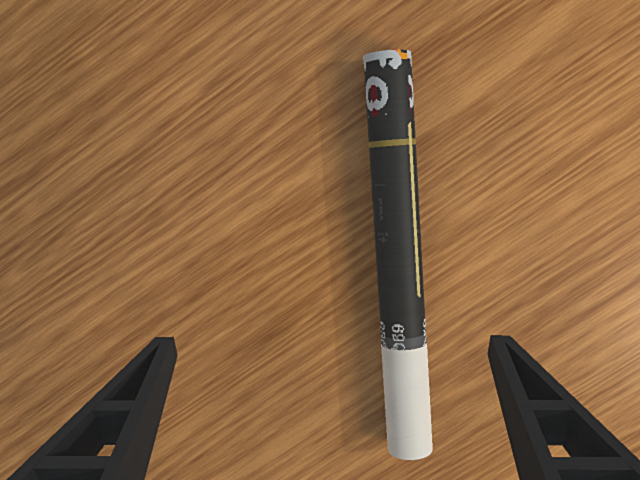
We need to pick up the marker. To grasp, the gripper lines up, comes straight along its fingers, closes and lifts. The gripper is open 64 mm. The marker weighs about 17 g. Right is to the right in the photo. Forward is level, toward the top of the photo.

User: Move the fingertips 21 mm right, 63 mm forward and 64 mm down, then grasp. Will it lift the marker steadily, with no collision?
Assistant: No

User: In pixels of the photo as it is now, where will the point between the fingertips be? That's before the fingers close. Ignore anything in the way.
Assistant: [406, 73]
